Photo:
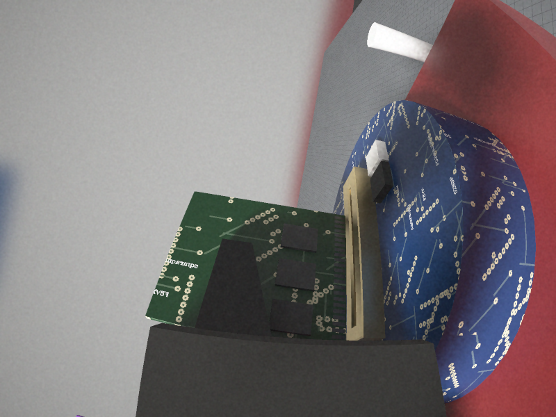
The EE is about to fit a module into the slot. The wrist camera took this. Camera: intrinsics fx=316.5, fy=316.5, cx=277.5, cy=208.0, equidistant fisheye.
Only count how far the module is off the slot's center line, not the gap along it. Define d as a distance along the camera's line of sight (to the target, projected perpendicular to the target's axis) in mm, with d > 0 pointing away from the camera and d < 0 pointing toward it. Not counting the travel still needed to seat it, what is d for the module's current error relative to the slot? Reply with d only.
-3.1
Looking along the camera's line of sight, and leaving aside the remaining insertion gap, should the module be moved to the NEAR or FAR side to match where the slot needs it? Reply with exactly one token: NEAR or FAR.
FAR
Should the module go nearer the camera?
No
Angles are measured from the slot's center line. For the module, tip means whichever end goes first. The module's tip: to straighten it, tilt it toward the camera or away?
Away, by 6°.
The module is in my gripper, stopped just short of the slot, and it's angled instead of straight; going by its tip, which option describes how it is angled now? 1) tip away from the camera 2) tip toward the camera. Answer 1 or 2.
2
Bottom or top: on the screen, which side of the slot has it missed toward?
bottom
